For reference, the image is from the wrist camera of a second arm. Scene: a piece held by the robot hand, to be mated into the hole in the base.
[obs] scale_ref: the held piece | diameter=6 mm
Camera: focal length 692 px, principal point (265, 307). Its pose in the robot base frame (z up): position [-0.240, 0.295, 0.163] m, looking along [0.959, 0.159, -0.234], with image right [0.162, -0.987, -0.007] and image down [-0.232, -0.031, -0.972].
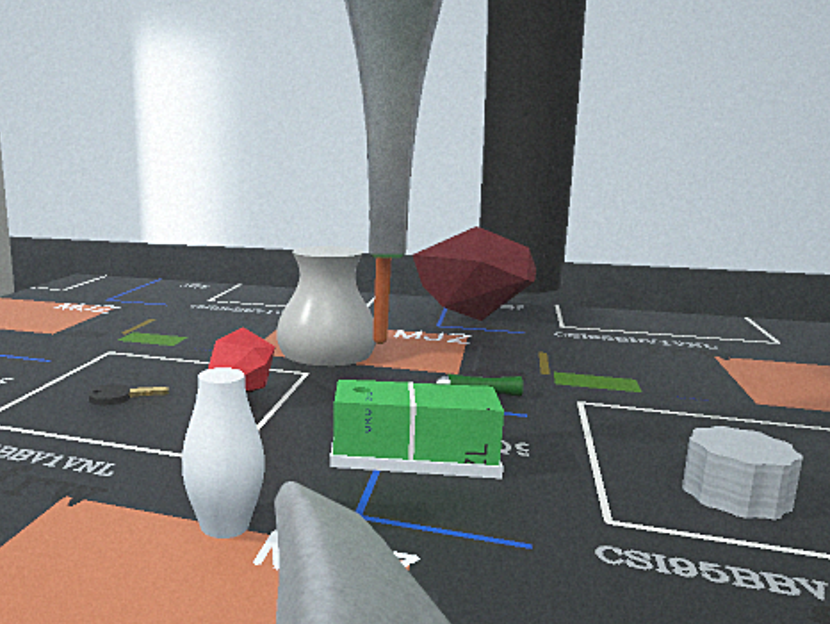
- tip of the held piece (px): (379, 343)
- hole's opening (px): (362, 389)
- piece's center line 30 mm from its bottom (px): (383, 273)
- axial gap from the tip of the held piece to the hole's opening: 18.8 mm
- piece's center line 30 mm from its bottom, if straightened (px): (382, 272)
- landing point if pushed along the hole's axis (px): (378, 386)
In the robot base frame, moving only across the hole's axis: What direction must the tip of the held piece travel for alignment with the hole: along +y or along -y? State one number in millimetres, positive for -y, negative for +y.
-6.6
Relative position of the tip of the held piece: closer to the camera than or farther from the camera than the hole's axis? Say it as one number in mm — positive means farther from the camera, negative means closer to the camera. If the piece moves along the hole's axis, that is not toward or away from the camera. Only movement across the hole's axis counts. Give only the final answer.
4.6
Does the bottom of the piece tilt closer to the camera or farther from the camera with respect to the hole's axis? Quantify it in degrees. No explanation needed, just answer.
farther, 2°
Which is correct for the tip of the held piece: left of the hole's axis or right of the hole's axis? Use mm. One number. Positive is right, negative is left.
6.6
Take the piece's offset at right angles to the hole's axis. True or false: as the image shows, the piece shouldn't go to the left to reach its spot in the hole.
False
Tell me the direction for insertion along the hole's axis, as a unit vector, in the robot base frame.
[0.00, 0.00, -1.00]
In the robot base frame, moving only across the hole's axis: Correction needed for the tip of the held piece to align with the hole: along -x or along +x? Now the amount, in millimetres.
-x, 4.6 mm
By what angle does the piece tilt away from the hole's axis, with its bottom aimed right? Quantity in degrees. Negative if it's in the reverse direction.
-1
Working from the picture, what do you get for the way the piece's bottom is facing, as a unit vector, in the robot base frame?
[0.04, 0.01, -1.00]
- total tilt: 2°
